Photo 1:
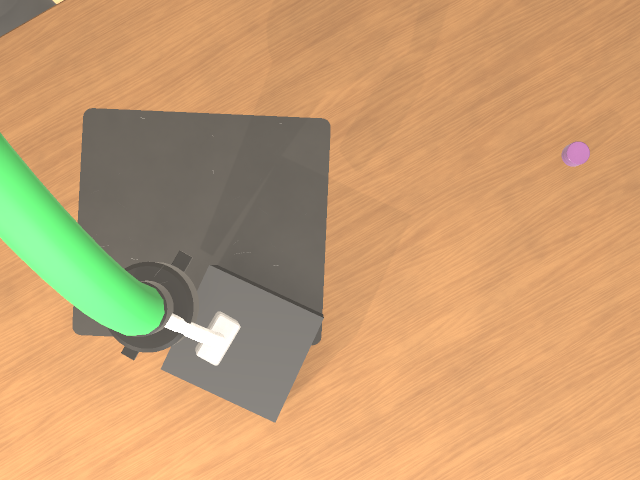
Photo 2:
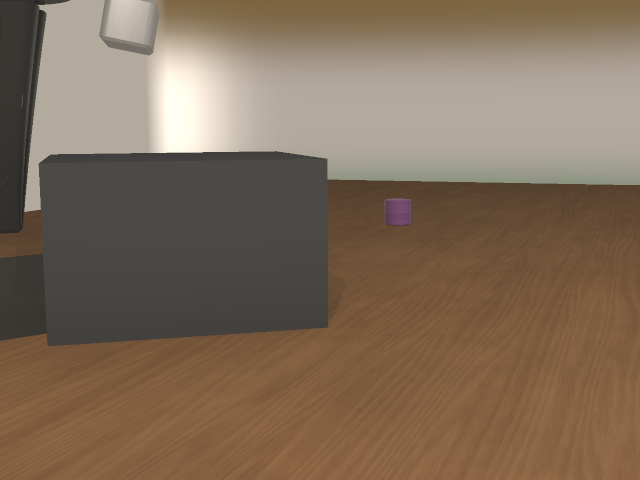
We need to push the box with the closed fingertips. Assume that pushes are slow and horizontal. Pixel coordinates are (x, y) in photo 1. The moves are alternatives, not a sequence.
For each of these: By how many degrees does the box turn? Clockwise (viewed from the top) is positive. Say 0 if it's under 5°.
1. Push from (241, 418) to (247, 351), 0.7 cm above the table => 0
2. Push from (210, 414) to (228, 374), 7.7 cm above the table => 0
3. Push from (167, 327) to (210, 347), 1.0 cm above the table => -8
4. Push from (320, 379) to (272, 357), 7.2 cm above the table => 0
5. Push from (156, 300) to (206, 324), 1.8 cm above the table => 0
